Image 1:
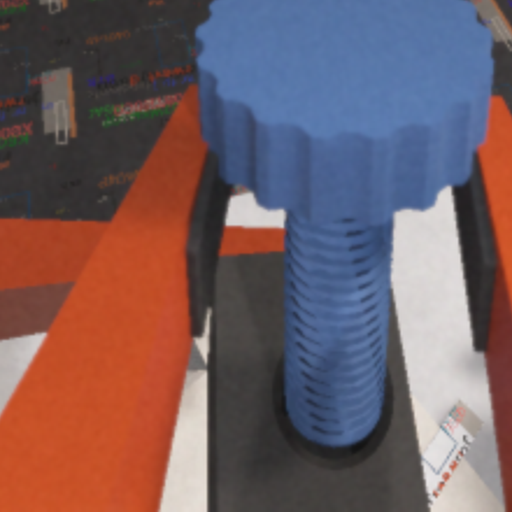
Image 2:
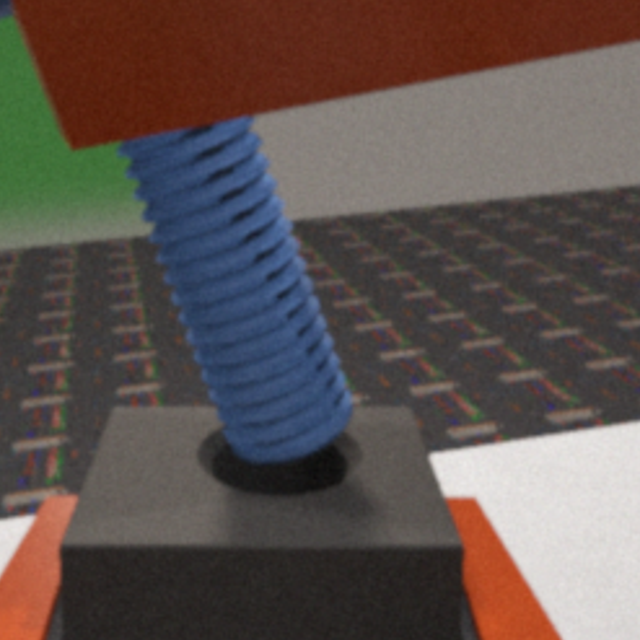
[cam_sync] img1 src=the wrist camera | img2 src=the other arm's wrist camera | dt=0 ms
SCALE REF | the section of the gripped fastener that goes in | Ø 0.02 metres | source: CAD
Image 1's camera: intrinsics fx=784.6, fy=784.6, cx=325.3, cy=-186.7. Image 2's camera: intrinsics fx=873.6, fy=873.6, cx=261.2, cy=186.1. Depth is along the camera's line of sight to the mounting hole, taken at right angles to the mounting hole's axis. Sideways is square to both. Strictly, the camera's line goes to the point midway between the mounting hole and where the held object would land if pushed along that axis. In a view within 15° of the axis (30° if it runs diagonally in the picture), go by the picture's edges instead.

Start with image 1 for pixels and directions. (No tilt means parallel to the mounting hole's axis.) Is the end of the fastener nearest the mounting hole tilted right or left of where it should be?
right
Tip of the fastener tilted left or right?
Right
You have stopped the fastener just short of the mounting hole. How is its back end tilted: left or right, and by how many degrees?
Left, 12.2°
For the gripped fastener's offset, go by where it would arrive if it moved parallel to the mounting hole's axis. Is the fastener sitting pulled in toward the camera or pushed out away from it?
Pulled in toward the camera, 1.9 mm.
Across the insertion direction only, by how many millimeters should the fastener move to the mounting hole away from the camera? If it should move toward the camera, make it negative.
+1.9 mm
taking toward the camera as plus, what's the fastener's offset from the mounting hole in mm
+1.9 mm
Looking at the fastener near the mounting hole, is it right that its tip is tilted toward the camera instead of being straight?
Yes
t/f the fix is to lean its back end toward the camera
true
